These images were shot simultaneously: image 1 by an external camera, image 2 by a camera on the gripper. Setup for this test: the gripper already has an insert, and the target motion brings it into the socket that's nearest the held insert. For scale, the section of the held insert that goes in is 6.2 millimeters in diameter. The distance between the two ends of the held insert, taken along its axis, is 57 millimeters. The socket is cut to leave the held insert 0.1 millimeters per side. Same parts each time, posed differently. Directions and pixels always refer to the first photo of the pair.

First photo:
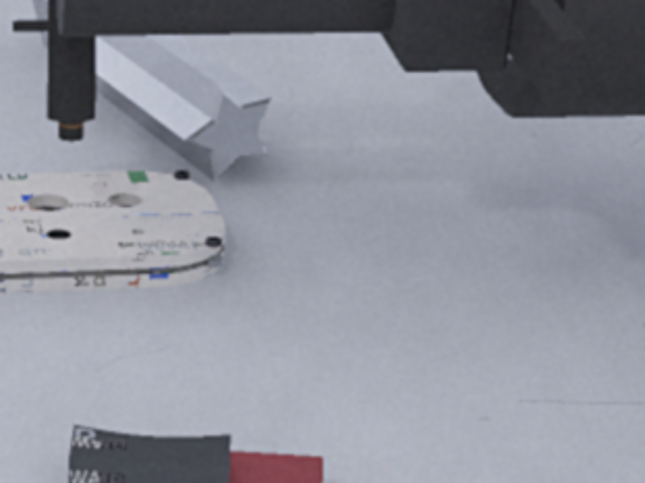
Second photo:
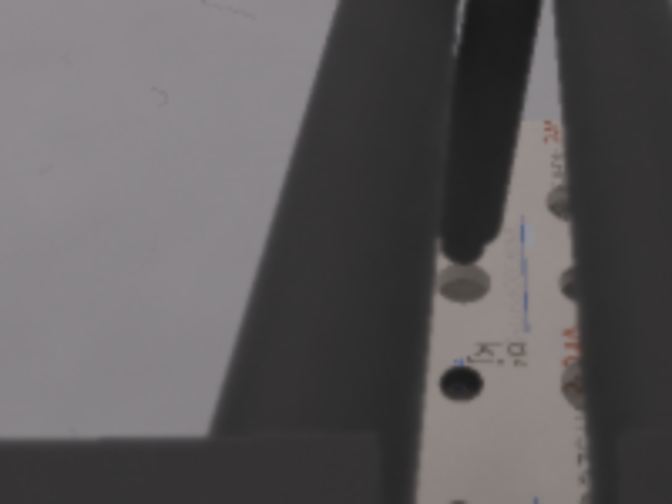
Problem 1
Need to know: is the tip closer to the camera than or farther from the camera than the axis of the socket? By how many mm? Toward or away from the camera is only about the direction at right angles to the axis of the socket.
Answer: 0.3 mm closer
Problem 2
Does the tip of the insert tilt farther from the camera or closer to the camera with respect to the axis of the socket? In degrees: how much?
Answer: 6 degrees closer
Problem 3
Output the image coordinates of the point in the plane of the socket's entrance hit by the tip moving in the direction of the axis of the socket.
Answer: (68, 235)
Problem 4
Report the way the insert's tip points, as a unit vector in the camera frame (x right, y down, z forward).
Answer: [-0.01, 0.94, 0.34]

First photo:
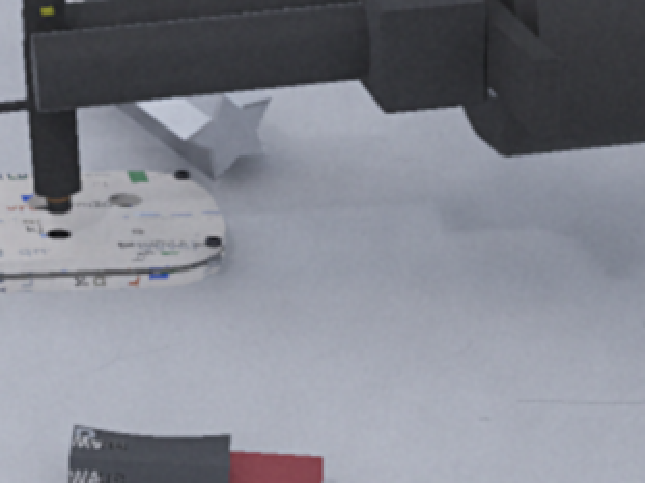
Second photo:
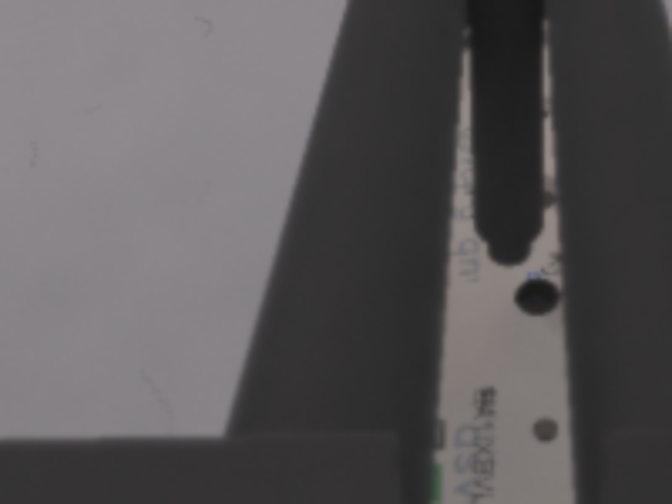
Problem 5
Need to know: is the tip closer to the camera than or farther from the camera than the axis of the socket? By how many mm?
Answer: 3.5 mm closer
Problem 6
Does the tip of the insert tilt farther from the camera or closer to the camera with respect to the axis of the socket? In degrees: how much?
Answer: 2 degrees closer
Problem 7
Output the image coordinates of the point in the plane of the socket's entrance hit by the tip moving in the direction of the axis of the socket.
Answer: (58, 240)
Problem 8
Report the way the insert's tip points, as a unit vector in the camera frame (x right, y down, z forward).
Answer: [0.06, 0.91, 0.41]
